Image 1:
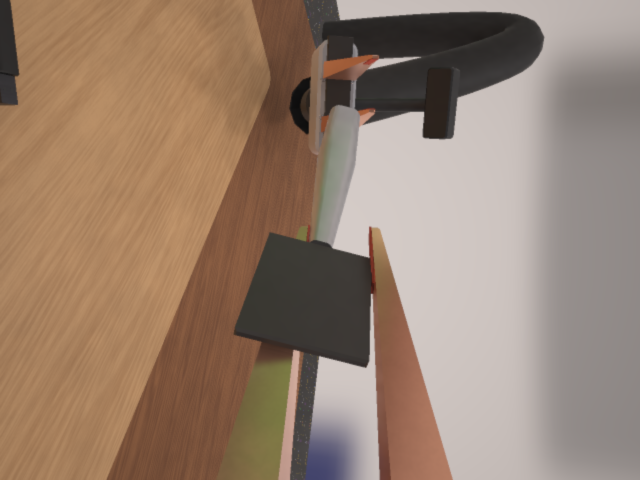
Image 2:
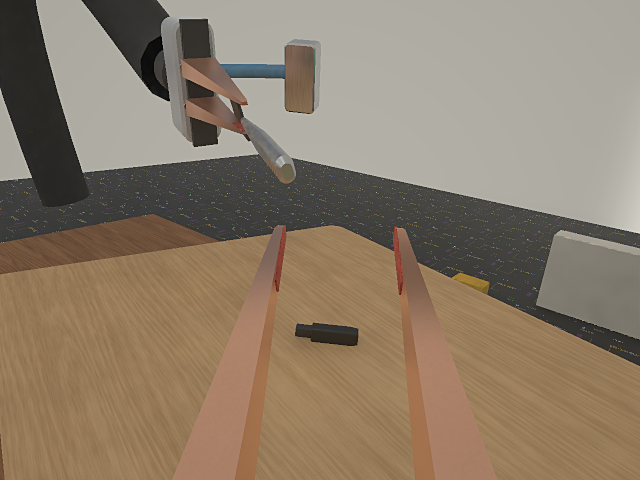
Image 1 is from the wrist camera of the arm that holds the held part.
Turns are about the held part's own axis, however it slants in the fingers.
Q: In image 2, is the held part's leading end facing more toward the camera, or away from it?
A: Toward

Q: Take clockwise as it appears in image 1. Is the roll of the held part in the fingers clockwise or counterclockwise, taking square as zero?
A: Clockwise

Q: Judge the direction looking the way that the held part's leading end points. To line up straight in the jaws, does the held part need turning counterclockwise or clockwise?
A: Counterclockwise
